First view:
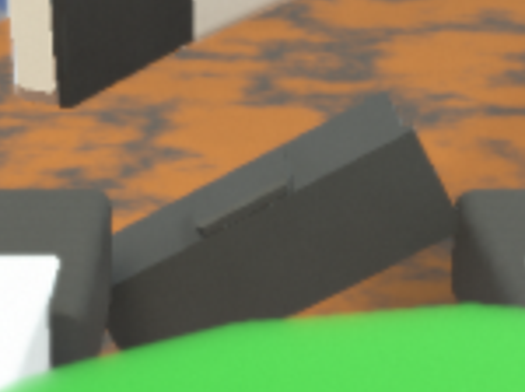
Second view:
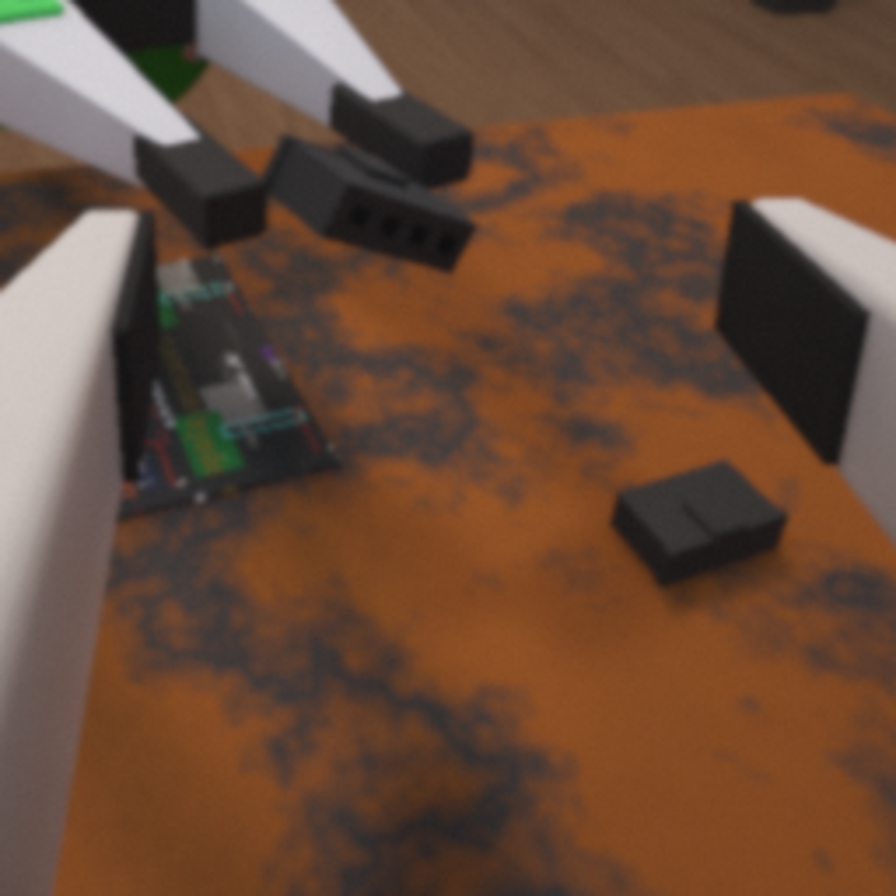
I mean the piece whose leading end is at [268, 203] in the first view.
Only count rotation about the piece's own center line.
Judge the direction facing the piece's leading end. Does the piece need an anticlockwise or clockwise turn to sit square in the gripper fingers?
Anticlockwise

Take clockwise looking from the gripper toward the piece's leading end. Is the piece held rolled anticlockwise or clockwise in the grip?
Anticlockwise

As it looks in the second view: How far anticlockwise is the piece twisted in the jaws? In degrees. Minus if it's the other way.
-29

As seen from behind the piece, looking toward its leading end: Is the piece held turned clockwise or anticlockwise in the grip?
Anticlockwise

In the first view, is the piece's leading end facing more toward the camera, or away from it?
Away
